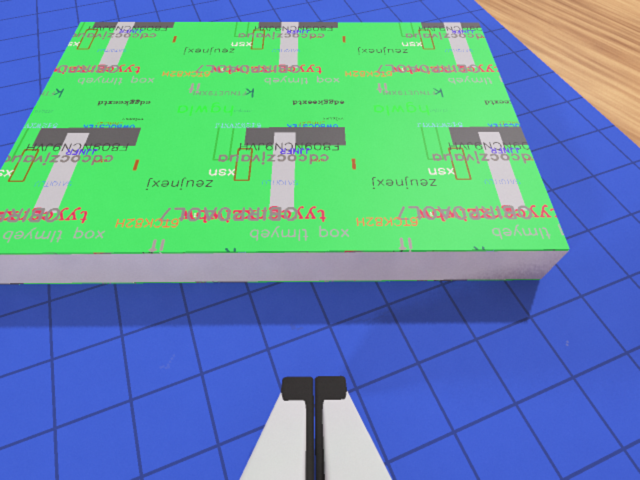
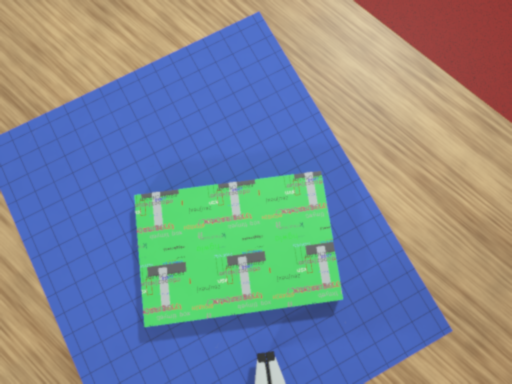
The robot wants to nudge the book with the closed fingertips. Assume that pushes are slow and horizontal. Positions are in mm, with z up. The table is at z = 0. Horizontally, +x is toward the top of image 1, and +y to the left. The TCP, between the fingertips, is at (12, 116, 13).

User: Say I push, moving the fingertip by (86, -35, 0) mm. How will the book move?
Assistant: It slides, and turns counterclockwise by about 25° (seen from above).

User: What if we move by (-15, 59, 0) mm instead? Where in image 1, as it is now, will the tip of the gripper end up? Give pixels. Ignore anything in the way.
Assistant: (75, 464)

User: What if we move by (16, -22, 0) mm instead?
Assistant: (389, 342)
